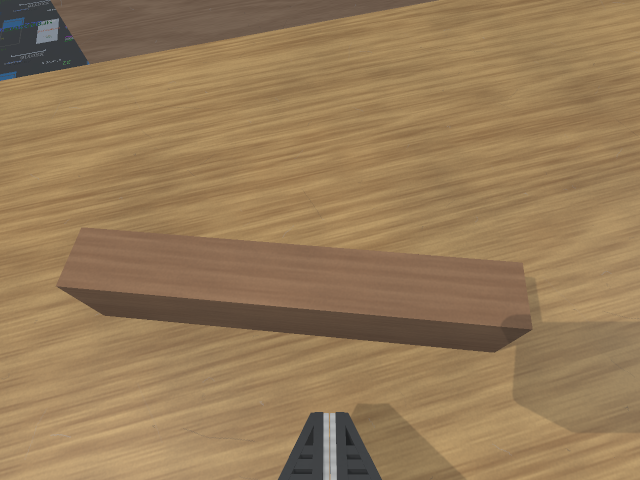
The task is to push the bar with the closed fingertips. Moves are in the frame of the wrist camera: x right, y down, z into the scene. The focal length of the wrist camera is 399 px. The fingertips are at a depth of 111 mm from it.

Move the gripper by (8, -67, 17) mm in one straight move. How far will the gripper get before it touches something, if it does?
About 31 mm

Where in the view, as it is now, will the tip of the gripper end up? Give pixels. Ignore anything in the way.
(352, 198)

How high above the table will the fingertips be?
37 mm
